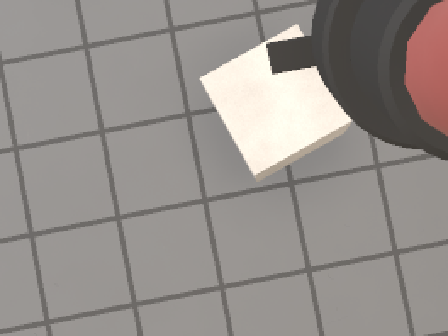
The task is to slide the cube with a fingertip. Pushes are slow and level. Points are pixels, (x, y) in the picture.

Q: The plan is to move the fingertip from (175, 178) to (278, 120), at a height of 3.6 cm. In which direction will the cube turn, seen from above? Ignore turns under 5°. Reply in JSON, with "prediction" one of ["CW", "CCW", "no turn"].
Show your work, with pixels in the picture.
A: In the picture, it goes mostly right.
The center of mass is at (276, 107).
The push's line passes below the center of mass.
Pushing right, below the center of mass, turns it counterclockwise.
Answer: {"prediction": "CCW"}
